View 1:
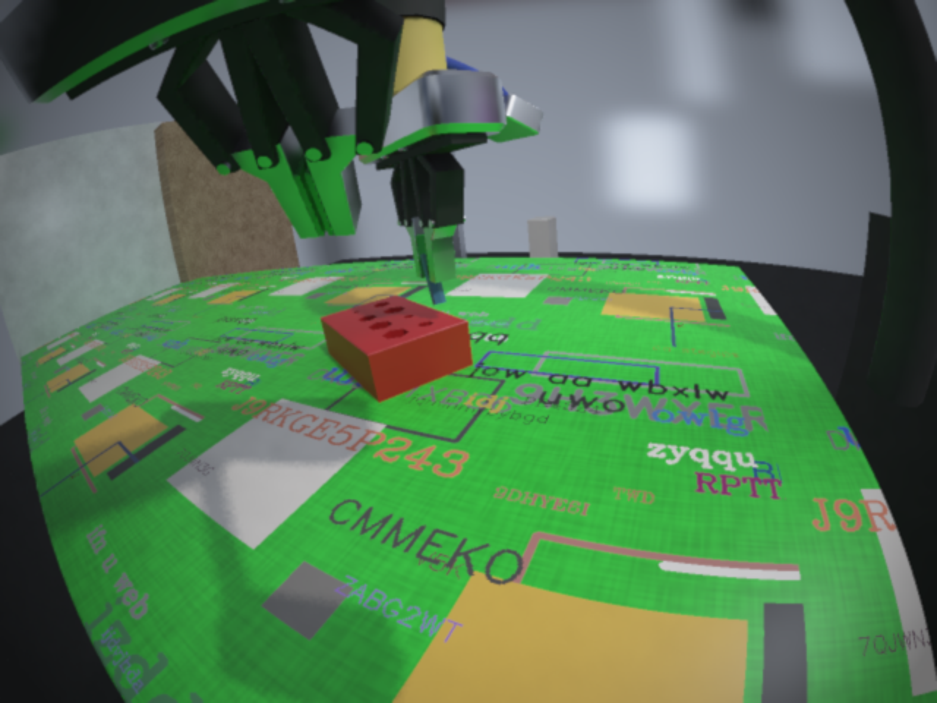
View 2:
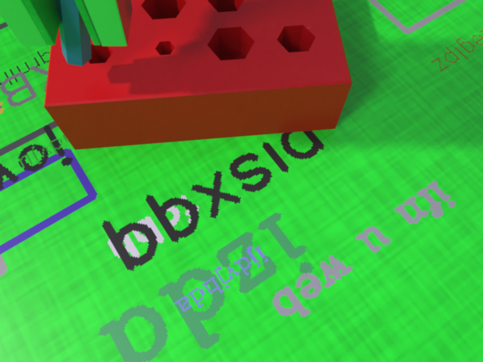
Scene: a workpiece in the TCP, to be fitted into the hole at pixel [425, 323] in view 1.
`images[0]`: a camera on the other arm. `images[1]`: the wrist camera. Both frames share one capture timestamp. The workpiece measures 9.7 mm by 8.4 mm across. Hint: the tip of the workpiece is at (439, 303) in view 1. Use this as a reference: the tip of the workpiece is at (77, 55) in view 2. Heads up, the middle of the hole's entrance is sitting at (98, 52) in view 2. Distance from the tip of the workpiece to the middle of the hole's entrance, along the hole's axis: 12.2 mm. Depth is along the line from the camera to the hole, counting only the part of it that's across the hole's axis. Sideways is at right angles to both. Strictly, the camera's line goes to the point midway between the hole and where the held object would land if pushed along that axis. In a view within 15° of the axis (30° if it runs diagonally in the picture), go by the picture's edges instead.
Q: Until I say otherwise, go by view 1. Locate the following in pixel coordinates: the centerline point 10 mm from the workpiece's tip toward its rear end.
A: (436, 289)
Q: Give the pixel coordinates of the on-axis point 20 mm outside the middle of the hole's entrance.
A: (421, 296)
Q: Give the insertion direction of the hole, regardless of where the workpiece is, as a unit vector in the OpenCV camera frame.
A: [0.11, 0.91, 0.40]
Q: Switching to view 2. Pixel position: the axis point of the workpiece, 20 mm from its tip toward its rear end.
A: (73, 13)
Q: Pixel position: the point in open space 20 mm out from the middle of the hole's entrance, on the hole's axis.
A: (81, 13)
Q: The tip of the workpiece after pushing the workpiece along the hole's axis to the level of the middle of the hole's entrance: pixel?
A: (88, 77)
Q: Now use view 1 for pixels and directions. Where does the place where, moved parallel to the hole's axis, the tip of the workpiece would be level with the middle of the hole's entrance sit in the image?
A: (442, 320)
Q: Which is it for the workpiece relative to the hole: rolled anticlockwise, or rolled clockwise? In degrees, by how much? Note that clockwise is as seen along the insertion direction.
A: Clockwise, 5°
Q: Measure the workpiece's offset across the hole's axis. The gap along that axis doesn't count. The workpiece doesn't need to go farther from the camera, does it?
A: No, it doesn't.
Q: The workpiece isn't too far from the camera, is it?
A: Yes, it is.
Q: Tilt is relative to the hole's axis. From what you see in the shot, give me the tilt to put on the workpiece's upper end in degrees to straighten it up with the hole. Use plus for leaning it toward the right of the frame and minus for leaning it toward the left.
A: 7°
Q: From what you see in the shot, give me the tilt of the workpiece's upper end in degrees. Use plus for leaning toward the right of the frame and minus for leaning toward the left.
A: -7°
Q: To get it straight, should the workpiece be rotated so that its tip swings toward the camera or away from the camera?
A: Away from the camera
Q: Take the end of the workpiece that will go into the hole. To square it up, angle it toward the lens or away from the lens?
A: Away from the lens
